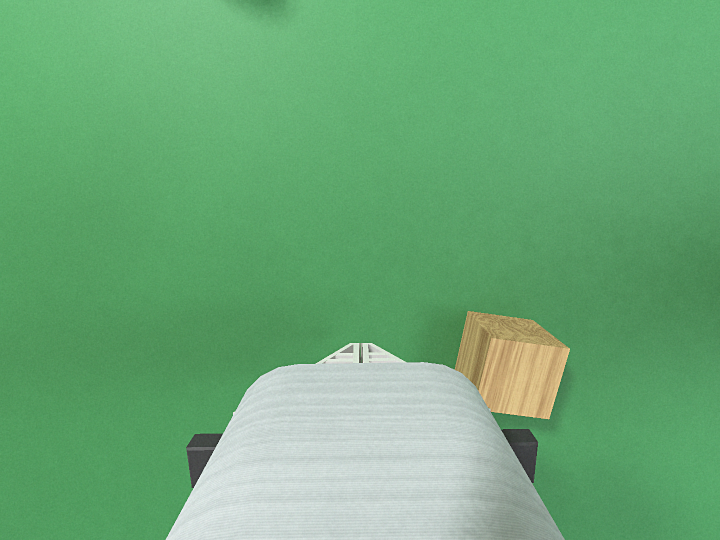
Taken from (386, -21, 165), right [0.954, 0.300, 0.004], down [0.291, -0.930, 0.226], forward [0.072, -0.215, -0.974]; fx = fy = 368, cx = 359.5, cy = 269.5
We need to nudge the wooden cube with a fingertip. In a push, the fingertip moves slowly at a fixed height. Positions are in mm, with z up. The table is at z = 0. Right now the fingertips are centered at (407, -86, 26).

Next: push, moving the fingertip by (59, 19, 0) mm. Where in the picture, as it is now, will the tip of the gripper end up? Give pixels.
(512, 355)

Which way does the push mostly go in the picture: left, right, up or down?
right

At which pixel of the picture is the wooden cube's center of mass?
(505, 361)

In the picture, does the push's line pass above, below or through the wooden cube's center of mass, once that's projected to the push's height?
Above it

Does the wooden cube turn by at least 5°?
Yes
